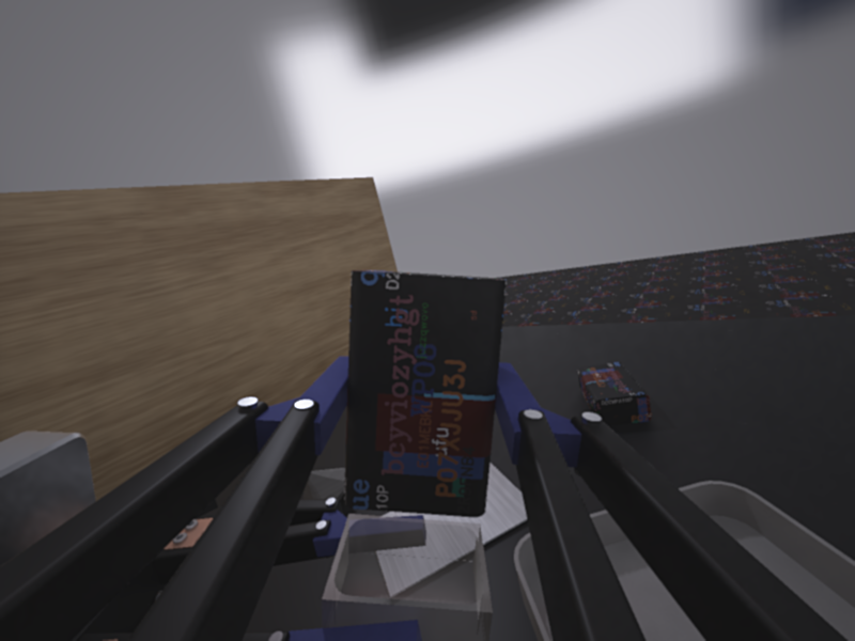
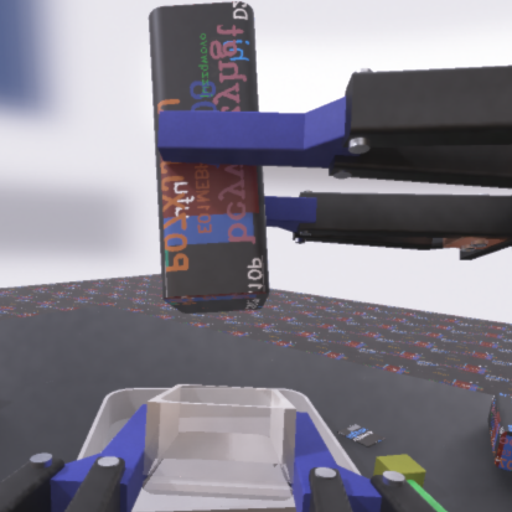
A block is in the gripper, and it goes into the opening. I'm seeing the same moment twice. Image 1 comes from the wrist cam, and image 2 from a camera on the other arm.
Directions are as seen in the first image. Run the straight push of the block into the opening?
No. Swing the block's rear end 6° toward the camera, pivoting on its leading end. Move the block 3.2 mm toward the camera. Then push it straight in.
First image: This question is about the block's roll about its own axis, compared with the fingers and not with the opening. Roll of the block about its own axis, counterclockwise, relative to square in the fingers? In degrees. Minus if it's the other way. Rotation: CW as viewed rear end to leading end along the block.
0
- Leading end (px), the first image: (416, 487)
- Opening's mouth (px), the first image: (411, 556)
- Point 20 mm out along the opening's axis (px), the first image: (413, 513)
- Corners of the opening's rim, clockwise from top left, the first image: (352, 517), (476, 526), (486, 606), (329, 594)
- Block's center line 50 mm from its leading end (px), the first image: (424, 357)
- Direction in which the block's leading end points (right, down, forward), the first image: [-0.06, 0.99, 0.14]
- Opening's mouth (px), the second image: (225, 393)
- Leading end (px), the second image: (219, 305)
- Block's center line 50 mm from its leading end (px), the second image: (211, 153)
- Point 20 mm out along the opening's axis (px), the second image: (228, 332)
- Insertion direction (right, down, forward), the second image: [-0.05, 1.00, -0.02]
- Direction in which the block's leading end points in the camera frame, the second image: [0.05, 1.00, -0.02]
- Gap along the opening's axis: 28.7 mm
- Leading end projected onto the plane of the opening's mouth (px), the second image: (215, 393)
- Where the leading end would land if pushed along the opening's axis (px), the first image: (412, 549)
